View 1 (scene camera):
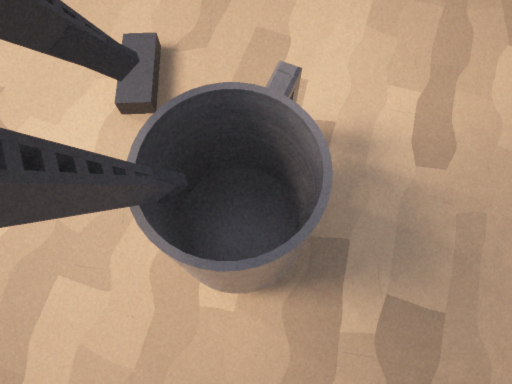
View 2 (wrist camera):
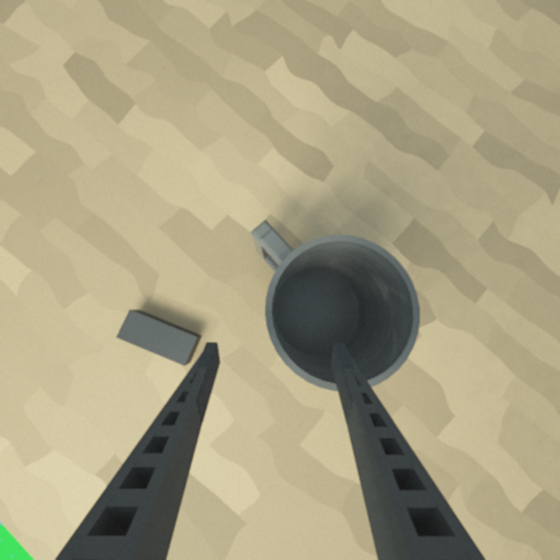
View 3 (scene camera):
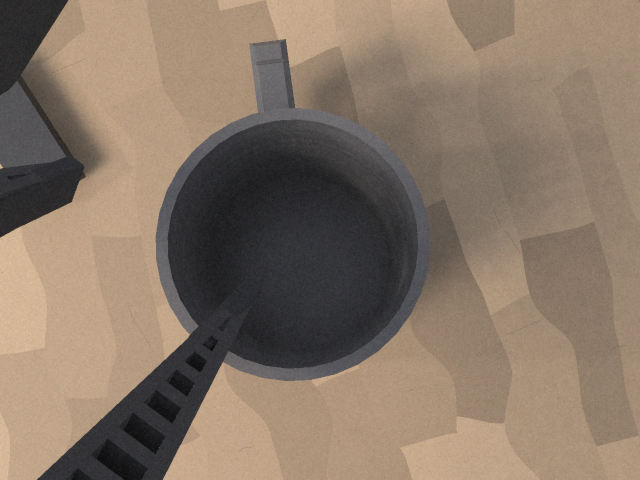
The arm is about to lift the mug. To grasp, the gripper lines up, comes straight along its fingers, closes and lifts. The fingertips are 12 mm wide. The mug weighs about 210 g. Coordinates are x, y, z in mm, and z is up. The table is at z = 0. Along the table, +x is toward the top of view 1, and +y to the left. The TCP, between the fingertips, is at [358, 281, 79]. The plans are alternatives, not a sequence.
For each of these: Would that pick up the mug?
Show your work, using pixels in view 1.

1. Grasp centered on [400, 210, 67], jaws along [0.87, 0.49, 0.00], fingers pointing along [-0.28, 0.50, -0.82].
Open fingertips: [280, 23] and [343, 105]
Their height above the table: 67 mm
Way in: clear.
Between the pads: nothing. They close 4 mm short of it.
Answer: No

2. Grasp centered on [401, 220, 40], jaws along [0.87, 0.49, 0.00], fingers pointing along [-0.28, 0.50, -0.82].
Open fingertips: [260, 60] and [312, 134]
Their height above the table: 40 mm
Way in: clear.
The fingers overlap it by 9 mm from their tips.
They meet a corner or a slope.
That's too steep for friction to hold.
Answer: No

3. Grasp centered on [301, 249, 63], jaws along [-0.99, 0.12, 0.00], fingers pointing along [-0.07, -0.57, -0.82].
Open fingertips: [213, 345] and [235, 199]
Their height above the table: 63 mm
Way in: clear.
The fingers overlap it by 28 mm from their tips.
Width at the pads: 9 mm
Once gripped, the pads press on it about 10° from head-on.
Weight: about 210 g
Center of mass: [240, 196]
The pads can hold that.
Answer: Yes

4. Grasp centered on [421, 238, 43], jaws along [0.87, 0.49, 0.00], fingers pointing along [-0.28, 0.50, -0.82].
Open fingertips: [229, 29] and [278, 99]
Their height above the table: 43 mm
Way in: a finger hits the mug at [301, 71].
Answer: No

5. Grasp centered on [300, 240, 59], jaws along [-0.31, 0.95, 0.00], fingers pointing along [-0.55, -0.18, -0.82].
Open fingertips: [178, 294] and [313, 249]
Their height above the table: 59 mm
Way in: a finger hits the mug at [139, 225].
Answer: No

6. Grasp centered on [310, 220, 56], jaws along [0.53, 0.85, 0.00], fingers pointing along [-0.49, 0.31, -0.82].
Open fingertips: [237, 214] and [355, 286]
Their height above the table: 56 mm
Way in: clear.
The fingers overlap it by 36 mm from their tips.
Width at the pads: 9 mm
Once gripped, the pads press on it head-on.
Weight: about 210 g
Center of mass: [240, 196]
The pads can hold that.
Answer: Yes
